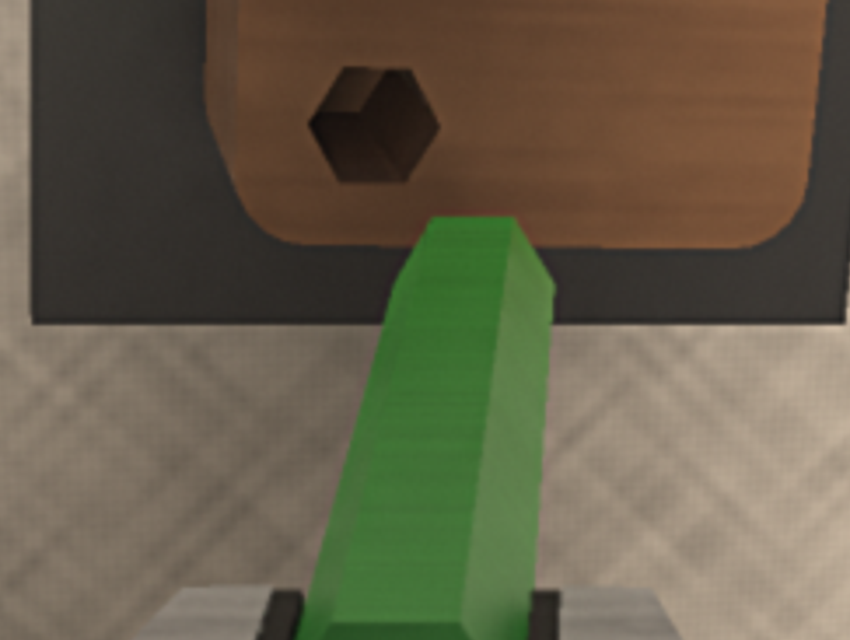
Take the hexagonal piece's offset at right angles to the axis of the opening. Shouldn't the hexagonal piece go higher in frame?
Yes
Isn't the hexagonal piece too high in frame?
No
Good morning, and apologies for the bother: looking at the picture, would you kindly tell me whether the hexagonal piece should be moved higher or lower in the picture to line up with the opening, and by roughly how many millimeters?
Higher, by 0.7 mm
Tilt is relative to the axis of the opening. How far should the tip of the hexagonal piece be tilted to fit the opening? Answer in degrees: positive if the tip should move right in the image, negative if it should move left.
-13.8°
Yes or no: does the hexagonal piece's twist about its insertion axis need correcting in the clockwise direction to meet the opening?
Yes
